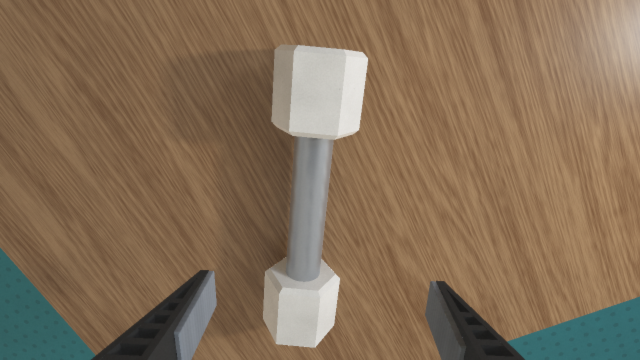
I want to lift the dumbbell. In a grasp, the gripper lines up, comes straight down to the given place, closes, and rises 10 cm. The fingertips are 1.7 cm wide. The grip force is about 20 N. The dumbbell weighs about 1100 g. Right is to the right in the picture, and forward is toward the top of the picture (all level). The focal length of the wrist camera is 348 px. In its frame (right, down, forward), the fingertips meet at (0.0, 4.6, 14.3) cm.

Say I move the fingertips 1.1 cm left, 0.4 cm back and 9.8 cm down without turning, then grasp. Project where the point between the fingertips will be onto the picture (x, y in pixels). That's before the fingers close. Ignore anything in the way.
(308, 205)

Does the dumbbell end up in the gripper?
Yes

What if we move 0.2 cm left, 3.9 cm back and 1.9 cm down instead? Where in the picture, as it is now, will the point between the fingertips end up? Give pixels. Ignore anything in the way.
(318, 334)

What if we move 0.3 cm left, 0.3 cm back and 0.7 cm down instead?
(314, 289)
